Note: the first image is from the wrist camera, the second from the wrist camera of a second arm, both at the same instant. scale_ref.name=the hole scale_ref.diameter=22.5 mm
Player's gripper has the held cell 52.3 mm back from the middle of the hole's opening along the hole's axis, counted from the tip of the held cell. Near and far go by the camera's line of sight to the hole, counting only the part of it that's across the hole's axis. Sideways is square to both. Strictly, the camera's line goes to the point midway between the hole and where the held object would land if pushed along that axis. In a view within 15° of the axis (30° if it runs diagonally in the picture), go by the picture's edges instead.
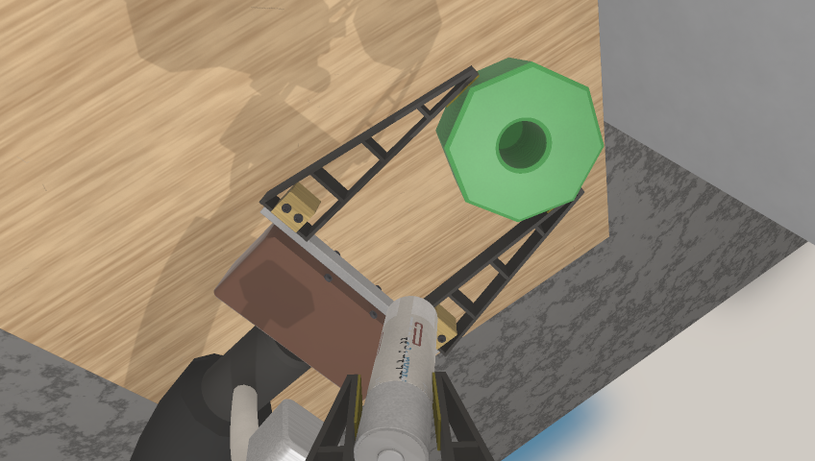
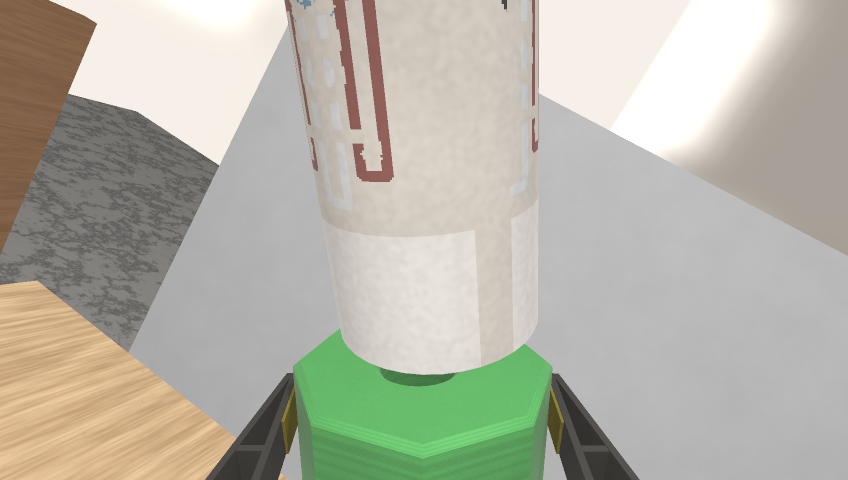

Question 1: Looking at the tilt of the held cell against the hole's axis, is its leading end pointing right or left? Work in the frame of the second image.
Right
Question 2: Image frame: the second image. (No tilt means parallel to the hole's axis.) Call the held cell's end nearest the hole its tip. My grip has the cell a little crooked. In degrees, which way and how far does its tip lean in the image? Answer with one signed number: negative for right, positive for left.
-5°
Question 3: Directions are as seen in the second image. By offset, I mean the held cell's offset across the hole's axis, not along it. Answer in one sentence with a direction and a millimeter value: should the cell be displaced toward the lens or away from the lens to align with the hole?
It should be displaced 80 mm away from the lens.
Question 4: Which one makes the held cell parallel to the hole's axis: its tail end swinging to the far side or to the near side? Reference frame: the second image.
Far side
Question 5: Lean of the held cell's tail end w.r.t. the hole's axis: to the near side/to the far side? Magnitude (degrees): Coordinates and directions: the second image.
Near side, 5°
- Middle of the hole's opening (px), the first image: x=523, y=146
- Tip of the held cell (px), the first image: x=411, y=317
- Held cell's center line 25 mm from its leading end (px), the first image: x=406, y=355
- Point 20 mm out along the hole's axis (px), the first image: x=535, y=156
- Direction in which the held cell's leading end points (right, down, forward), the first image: [0.09, -0.38, 0.92]
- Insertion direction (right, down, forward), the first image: [-0.04, -0.37, 0.93]
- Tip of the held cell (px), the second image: x=438, y=316
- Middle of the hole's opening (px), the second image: x=418, y=360
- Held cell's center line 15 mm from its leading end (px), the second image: x=427, y=182
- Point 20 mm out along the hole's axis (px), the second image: x=418, y=296
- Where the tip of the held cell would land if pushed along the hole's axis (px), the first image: x=407, y=262
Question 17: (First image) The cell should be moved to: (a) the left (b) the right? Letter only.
b
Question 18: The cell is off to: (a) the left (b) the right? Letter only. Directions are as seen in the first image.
a
